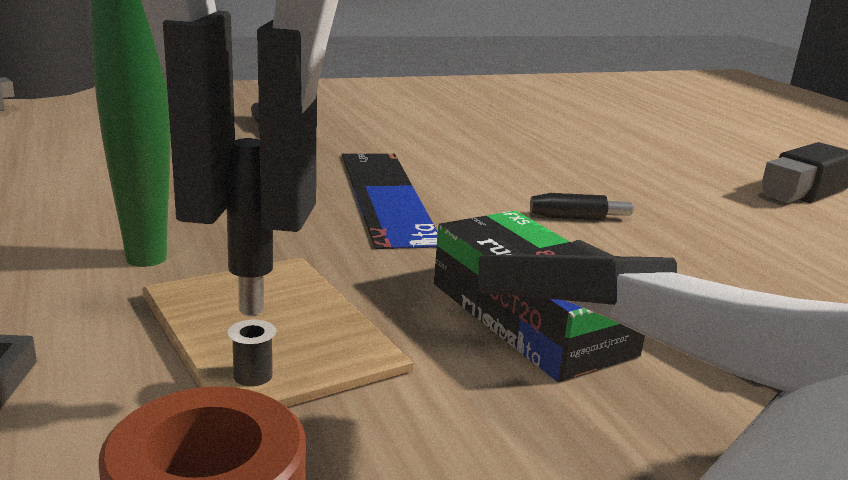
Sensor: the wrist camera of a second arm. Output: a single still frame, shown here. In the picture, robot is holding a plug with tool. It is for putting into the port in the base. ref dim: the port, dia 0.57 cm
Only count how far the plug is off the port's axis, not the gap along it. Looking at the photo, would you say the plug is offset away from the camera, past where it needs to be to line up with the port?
No

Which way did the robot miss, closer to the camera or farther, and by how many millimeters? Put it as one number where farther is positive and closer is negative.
-4 mm
